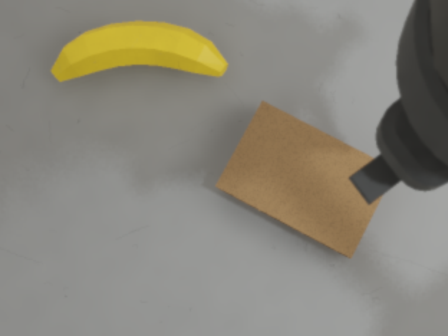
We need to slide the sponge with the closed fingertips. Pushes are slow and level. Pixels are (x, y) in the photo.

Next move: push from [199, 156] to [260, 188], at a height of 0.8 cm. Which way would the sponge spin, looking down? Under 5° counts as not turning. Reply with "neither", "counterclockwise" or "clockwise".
counterclockwise
